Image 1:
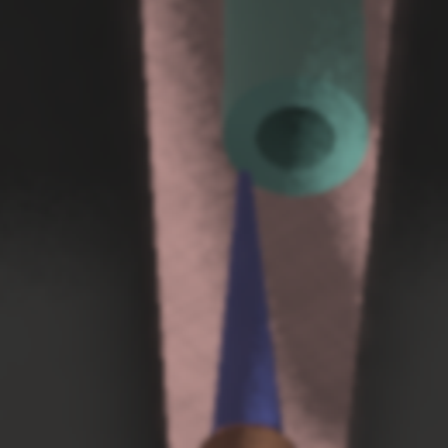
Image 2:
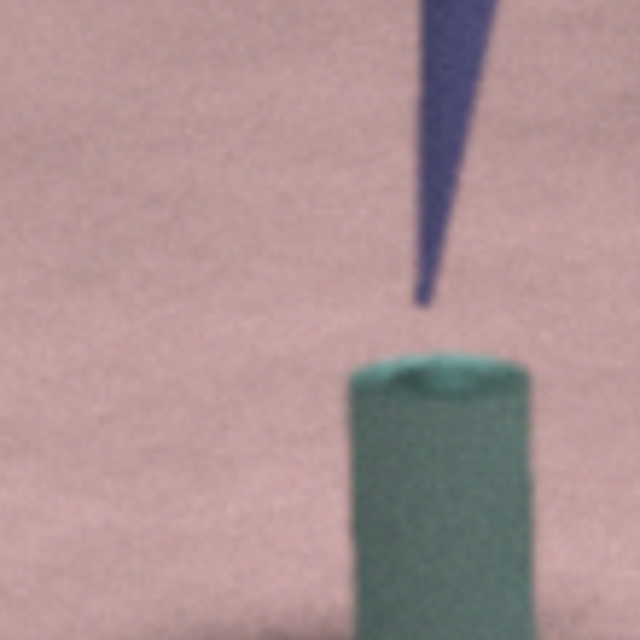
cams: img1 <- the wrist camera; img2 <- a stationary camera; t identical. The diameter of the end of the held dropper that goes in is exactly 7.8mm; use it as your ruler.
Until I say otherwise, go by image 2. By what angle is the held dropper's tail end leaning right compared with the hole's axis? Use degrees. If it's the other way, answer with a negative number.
7.8
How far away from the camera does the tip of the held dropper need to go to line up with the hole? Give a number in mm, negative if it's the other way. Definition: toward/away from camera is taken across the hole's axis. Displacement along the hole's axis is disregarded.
6.2
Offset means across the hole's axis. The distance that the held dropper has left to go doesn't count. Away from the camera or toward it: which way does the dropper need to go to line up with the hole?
away
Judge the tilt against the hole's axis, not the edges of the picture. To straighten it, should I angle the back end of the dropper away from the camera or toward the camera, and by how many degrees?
Toward the camera, 3.0 degrees
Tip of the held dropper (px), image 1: [244, 174]
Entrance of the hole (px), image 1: [295, 139]
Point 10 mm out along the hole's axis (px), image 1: [296, 207]
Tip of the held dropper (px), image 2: [423, 306]
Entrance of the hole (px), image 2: [438, 377]
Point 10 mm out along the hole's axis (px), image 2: [436, 269]
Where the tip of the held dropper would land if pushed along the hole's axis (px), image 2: [425, 396]
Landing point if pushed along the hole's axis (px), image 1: [245, 117]
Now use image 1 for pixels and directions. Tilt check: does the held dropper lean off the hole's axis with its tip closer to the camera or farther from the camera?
Closer
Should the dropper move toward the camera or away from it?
away
